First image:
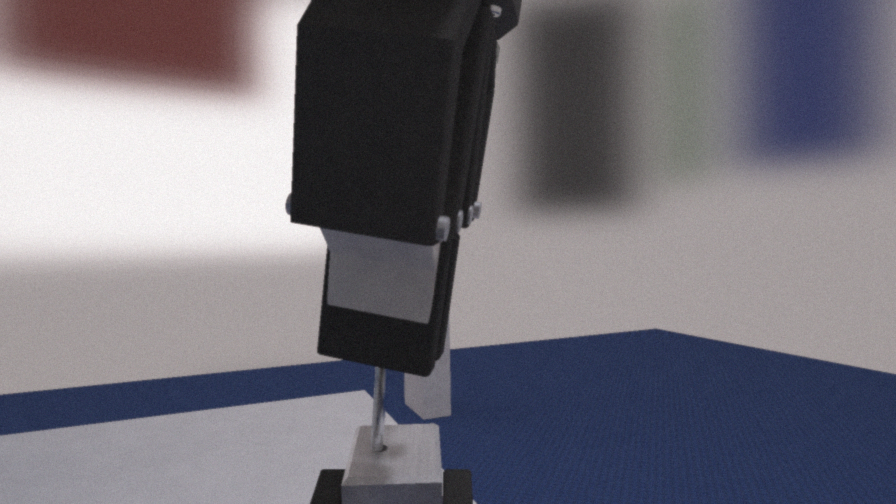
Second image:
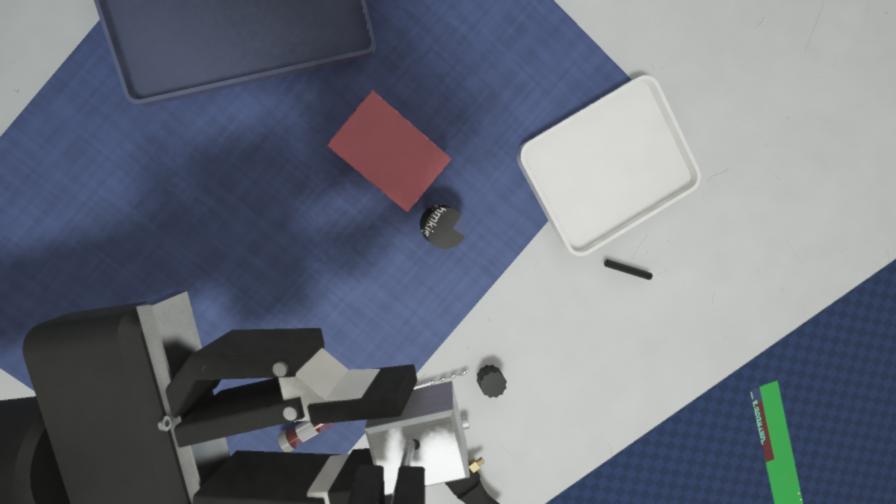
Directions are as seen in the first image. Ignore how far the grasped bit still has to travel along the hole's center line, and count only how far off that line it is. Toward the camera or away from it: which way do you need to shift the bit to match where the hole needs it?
Away
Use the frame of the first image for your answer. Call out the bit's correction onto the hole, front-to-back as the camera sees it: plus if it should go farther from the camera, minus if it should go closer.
+0.9 mm
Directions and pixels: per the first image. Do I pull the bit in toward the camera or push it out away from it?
Push it out away from the camera, 0.9 mm.
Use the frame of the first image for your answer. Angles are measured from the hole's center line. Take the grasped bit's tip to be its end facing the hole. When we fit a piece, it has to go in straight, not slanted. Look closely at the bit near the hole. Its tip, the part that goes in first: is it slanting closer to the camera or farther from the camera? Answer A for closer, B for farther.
B
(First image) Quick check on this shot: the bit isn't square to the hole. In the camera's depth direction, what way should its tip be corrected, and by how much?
Toward the camera, 7°
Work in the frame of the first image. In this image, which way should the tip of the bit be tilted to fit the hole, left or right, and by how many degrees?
Right, 5 degrees
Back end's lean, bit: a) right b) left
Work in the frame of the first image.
a
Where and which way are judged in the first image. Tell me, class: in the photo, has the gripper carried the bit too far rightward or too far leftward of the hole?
It has carried it too far leftward.
